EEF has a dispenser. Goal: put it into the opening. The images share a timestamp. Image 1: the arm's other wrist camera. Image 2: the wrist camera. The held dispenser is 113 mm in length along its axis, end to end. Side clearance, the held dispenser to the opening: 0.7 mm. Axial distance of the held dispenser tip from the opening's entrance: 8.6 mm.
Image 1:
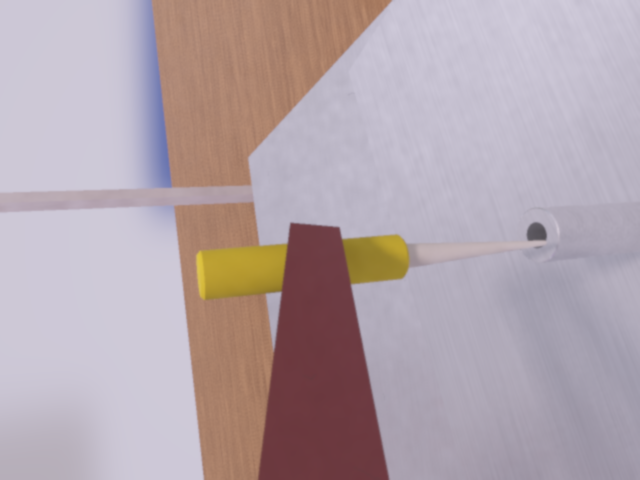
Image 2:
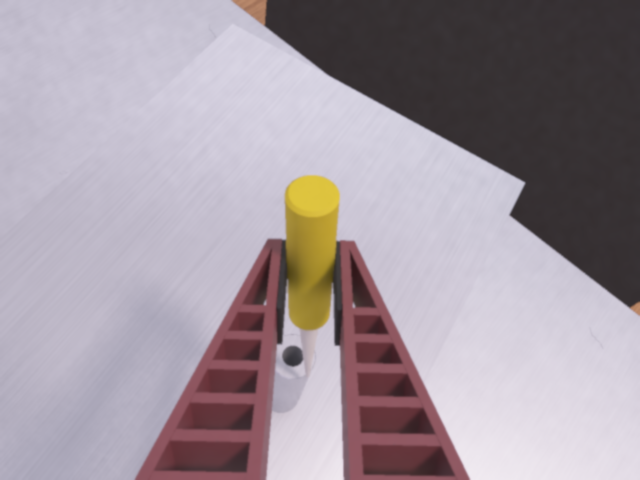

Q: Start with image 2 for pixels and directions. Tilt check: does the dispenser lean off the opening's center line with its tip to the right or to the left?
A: Right
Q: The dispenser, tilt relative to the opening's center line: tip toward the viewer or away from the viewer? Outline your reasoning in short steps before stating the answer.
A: Tip at x=307, y=375
50 mm back along its center line: x=309, y=316
If it were straight, that would be at x=325, y=333
The difference has a component of 11.6 px away from the viewer
At about 2.79 px/mm, that's 11.6 / 2.79 = 4.2 mm
Its tail end leans asin(4.2 / 50) = 5° that way, so its tip points toward the viewer
Answer: Toward
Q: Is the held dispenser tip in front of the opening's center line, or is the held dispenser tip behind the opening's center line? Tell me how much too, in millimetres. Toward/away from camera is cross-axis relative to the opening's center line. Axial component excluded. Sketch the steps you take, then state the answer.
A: Image 2: tip at x=307, y=375, opening at x=293, y=356
Image 1: tip at x=545, y=242, opening at x=536, y=235
Let g be the gap along the axis, d the offset away from image 2's camera, and s the offset to the right in image 2
s ≈ 8.6 mm
In image 2 it looks -5.7 mm out along the axis: 0.32 g + 0.95 d - 0.05 s = -5.7
In image 1 it looks -2.4 mm out along the axis: 0.7 g + 0.37 d - 0.61 s = -2.4
Solving: g = 8.5 mm, d = -8.4 mm
Answer: 8.4 mm in front
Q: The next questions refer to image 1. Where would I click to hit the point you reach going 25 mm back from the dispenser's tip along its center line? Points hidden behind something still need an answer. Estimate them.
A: x=478, y=249
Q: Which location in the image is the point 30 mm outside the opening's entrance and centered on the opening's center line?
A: x=470, y=240
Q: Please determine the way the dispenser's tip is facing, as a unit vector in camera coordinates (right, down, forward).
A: [0.96, -0.08, 0.27]
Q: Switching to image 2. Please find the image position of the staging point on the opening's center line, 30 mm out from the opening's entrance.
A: x=300, y=331
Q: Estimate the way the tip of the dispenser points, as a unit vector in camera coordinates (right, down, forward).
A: [-0.03, 0.59, 0.81]
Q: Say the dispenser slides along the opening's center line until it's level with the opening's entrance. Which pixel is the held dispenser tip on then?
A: x=305, y=381
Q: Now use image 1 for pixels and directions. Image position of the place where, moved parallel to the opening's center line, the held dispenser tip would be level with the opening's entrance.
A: x=563, y=241
